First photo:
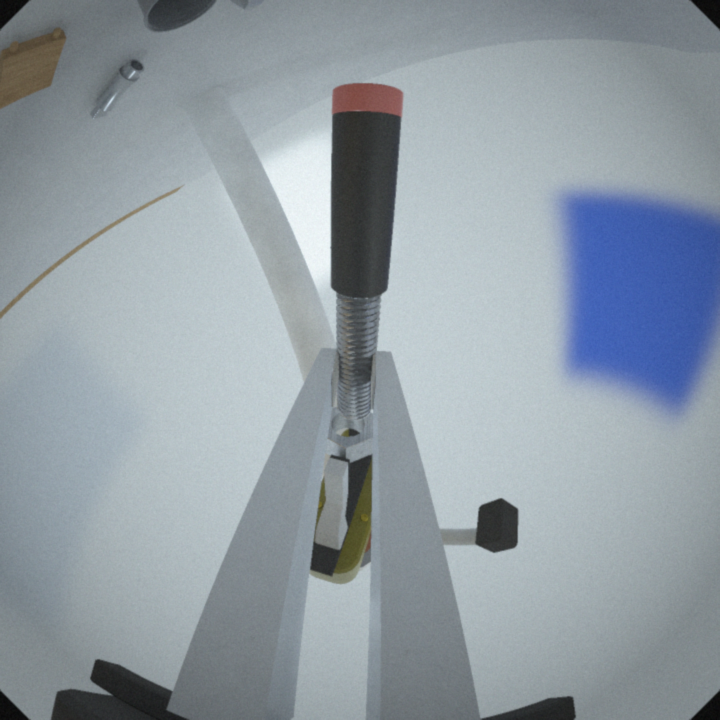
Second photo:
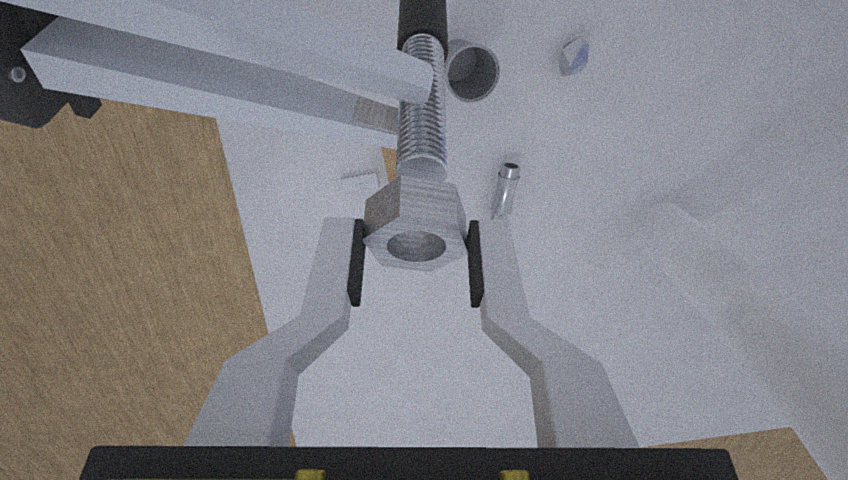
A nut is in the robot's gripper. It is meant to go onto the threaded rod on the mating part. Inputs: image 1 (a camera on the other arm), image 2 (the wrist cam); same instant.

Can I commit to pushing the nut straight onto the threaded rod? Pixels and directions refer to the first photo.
Not yet. Shift the nut 0.27 cm right and 0.06 cm away from the camera. Then guide it straight on.
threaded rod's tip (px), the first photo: (354, 408)
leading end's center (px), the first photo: (348, 423)
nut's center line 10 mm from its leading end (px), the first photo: (347, 436)
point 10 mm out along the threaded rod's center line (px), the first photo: (353, 422)
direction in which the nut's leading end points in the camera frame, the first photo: [0.04, -0.78, -0.62]
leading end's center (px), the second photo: (417, 207)
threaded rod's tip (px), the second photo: (421, 174)
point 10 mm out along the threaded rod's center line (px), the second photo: (421, 201)
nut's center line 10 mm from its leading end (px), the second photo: (416, 236)
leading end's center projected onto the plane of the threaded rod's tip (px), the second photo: (417, 179)
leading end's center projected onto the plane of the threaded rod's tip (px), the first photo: (348, 409)
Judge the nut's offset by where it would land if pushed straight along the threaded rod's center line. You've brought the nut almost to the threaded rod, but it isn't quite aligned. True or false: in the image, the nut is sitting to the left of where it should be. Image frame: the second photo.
True
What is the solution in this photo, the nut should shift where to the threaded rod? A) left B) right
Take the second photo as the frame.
B
